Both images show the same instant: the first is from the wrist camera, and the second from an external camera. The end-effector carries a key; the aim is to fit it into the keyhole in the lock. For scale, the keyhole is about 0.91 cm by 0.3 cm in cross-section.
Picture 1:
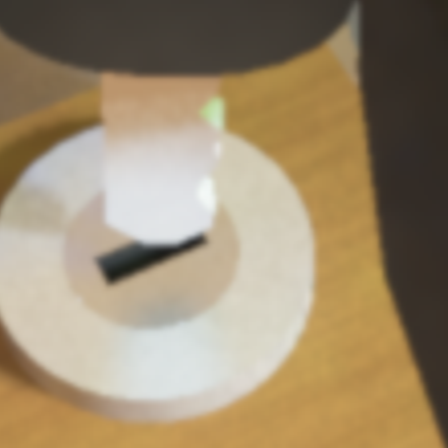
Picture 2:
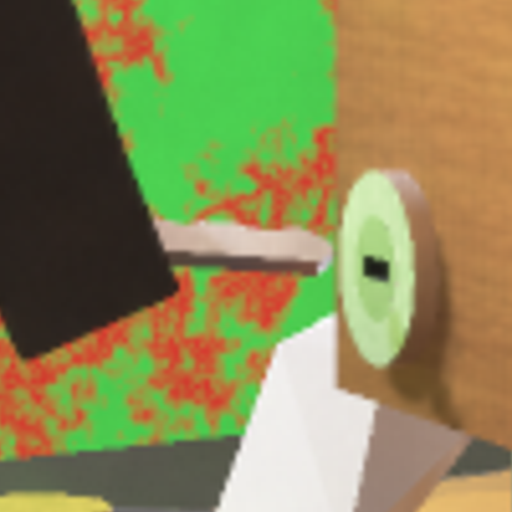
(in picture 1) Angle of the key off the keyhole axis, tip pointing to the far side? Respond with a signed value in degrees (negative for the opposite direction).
6

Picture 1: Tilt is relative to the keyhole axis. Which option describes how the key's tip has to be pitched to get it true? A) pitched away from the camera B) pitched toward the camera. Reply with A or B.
B

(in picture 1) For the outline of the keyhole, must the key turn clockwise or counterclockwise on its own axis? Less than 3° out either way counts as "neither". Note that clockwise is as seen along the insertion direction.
Counterclockwise

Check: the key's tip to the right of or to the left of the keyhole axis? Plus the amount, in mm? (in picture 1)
Right, 1 mm

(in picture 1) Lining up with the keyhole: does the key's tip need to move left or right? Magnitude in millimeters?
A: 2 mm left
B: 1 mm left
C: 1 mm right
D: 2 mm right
B

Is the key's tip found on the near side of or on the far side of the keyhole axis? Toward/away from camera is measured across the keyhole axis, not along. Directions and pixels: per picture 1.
Near side
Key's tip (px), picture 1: [161, 228]
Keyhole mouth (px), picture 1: [151, 251]
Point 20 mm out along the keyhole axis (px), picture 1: [141, 106]
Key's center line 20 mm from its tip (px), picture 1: [163, 97]
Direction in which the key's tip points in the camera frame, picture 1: [-0.04, 0.60, 0.80]
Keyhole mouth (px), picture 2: [375, 268]
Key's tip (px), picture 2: [329, 253]
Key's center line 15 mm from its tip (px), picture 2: [225, 245]
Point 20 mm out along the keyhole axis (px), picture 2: [237, 274]
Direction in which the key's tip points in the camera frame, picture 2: [0.90, 0.06, 0.44]
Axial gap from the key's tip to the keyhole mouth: 7 mm
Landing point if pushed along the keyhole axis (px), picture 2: [375, 251]
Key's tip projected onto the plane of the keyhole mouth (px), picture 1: [163, 273]
